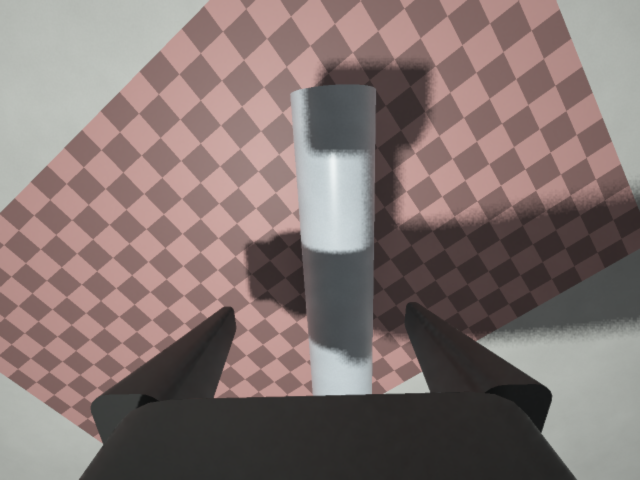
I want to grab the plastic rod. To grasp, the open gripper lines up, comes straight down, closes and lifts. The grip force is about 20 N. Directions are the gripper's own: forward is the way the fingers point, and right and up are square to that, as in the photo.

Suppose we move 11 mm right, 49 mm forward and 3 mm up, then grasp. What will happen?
It's held firmly, and lifts cleanly.
